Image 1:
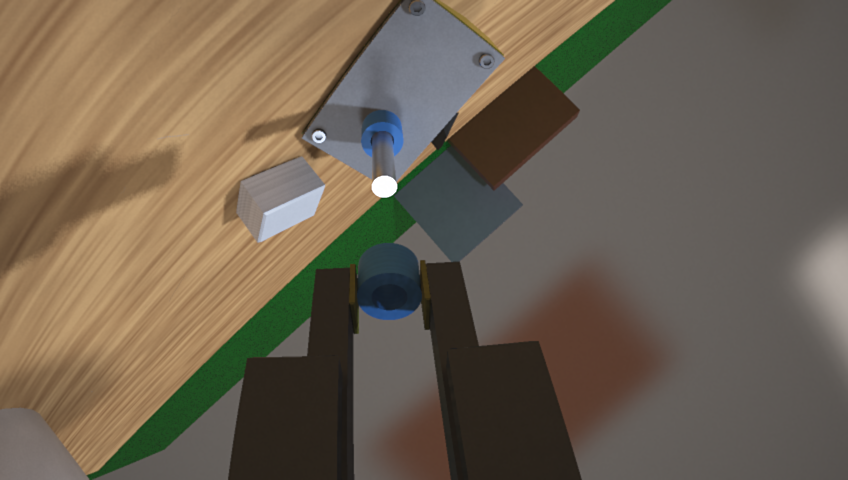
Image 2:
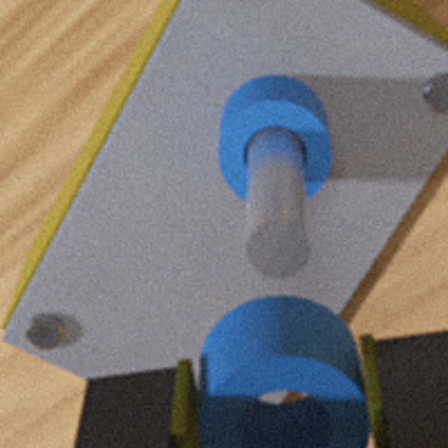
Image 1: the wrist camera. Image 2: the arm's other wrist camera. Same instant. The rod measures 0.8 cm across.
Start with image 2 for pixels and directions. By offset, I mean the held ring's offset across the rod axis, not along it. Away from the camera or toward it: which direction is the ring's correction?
Away from the camera.
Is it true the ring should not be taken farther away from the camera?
No
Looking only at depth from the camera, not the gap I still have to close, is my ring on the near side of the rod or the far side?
It's on the near side.
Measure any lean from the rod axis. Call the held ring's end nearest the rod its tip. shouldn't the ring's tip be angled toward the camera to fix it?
no
